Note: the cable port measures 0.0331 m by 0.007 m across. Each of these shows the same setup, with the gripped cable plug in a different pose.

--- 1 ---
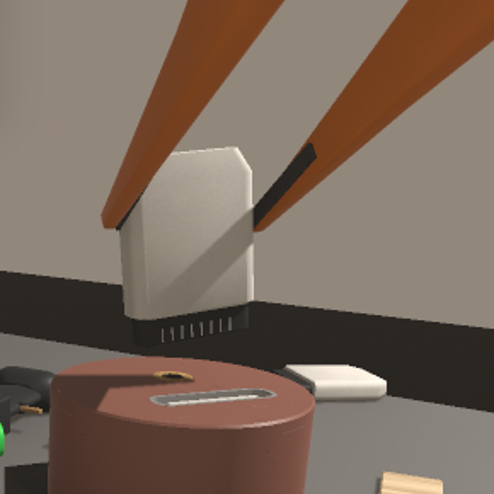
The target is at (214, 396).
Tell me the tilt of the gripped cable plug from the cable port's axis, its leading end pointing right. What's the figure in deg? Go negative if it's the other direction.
6
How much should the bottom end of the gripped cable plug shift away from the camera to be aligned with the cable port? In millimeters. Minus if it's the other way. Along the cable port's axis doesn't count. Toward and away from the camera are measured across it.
-12.7
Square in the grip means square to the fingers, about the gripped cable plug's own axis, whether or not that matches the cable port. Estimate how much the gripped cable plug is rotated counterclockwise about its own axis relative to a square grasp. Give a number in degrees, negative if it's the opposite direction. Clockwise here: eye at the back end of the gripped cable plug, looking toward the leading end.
0
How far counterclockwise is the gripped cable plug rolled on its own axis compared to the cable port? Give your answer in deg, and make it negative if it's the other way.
-3
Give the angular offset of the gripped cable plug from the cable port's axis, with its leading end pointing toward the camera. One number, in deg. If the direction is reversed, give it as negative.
-4
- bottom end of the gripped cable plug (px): (190, 335)
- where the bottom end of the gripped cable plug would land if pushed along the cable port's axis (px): (187, 382)
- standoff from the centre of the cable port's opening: 12.8 mm

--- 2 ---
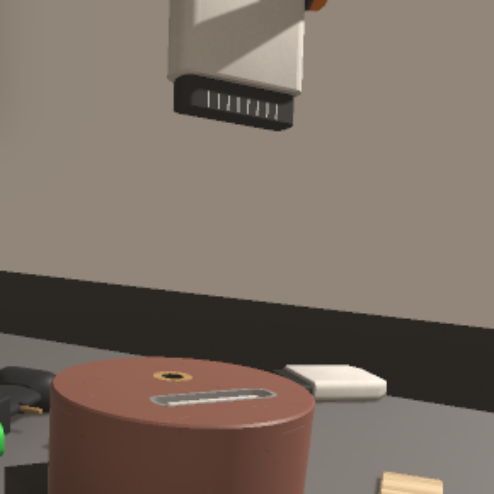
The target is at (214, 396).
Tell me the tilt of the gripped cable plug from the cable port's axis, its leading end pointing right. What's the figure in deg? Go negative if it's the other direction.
3
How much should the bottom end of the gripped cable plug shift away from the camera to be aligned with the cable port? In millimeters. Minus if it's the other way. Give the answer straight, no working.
-9.3
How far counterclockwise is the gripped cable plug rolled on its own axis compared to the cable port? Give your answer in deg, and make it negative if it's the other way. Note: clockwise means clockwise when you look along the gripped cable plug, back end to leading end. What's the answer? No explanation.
2
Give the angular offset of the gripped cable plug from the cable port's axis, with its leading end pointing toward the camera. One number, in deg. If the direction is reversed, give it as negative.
13
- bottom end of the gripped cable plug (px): (234, 119)
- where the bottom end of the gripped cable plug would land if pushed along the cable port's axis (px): (211, 387)
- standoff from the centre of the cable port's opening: 66.8 mm

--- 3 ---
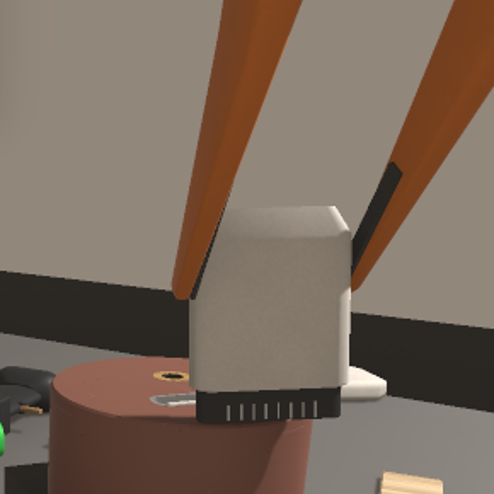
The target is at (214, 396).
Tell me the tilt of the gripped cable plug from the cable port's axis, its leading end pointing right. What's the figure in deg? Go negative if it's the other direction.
5
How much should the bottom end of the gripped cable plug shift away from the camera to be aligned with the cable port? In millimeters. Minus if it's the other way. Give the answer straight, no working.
19.6
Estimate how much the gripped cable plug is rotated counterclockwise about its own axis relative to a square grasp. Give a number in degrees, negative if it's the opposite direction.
-12
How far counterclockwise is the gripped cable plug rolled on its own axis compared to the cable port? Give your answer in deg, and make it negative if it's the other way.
-20
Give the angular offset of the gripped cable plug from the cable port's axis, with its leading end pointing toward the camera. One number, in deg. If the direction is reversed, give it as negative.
6
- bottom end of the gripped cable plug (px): (267, 418)
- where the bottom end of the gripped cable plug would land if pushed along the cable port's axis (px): (267, 424)
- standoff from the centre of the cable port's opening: 1.4 mm

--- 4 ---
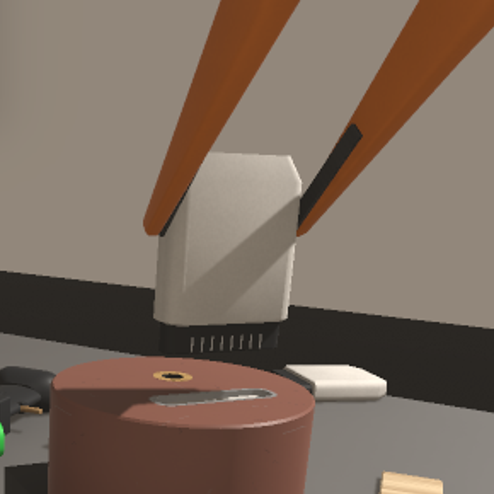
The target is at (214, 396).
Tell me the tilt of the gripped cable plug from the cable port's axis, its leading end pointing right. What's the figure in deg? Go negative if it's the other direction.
0
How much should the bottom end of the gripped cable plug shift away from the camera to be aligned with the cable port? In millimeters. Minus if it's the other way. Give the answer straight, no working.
0.0
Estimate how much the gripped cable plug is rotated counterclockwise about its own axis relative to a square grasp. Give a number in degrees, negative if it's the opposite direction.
0
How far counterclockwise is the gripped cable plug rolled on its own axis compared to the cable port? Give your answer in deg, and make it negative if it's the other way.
0
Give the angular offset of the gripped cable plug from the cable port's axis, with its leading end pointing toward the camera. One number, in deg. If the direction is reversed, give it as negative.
0
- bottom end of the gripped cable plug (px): (218, 349)
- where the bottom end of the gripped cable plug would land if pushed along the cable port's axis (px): (214, 396)
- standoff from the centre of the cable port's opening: 12.3 mm
